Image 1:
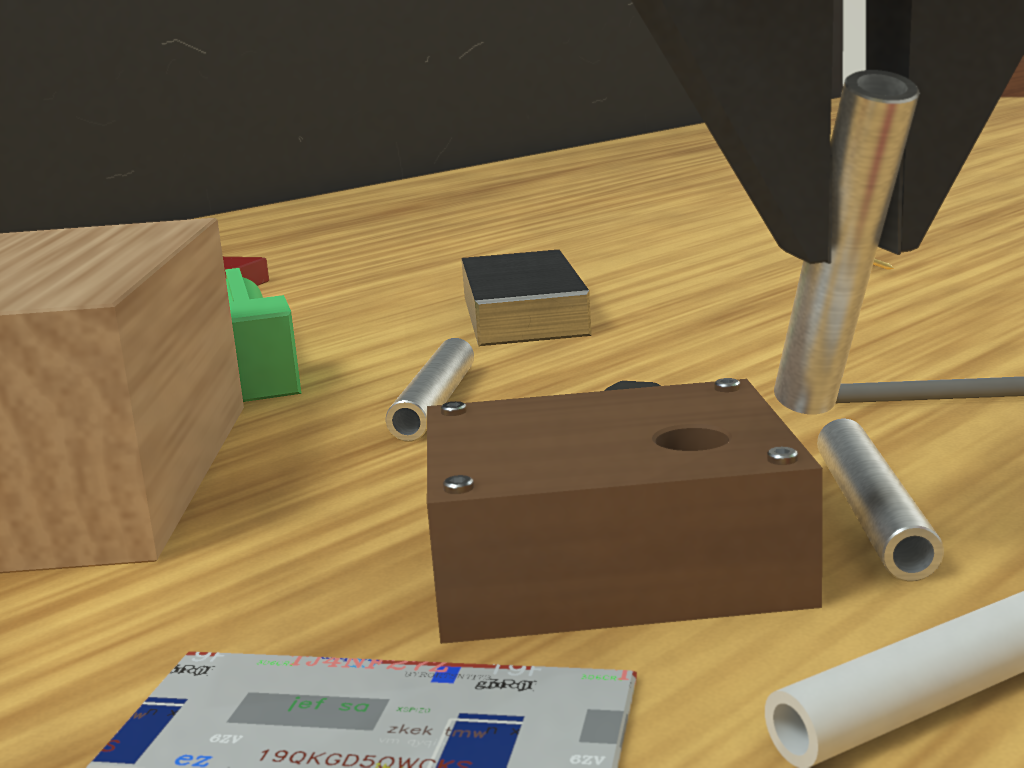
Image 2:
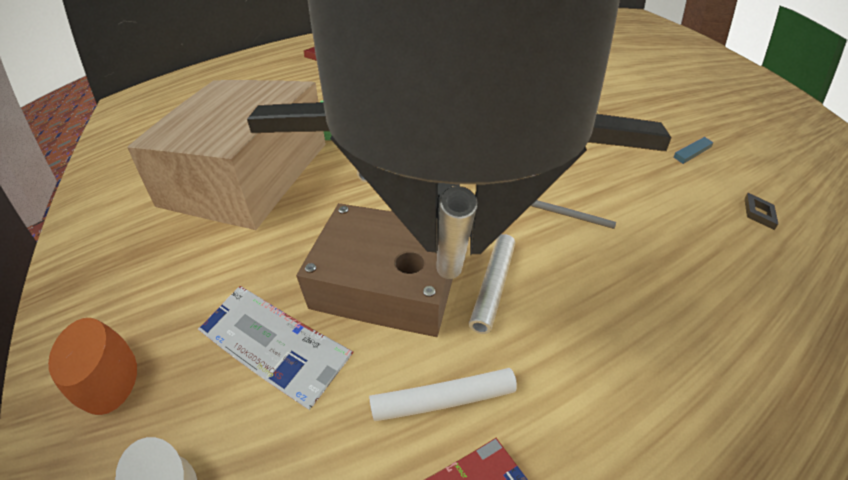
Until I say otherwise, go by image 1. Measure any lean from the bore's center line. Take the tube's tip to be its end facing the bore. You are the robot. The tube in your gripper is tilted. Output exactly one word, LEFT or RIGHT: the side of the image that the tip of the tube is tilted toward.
LEFT
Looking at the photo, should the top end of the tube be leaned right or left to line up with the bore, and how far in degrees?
Left, 9.9°
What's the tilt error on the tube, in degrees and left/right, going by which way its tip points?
9.9° left
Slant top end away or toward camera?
away
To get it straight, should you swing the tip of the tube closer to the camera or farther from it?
closer
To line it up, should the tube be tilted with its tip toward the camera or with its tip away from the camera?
Tilt it 20.3° with its tip toward the camera.
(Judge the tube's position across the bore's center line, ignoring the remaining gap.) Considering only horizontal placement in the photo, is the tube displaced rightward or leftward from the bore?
It's displaced rightward.
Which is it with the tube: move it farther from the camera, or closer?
Move it farther from the camera, 1.4 mm.
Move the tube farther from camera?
Yes
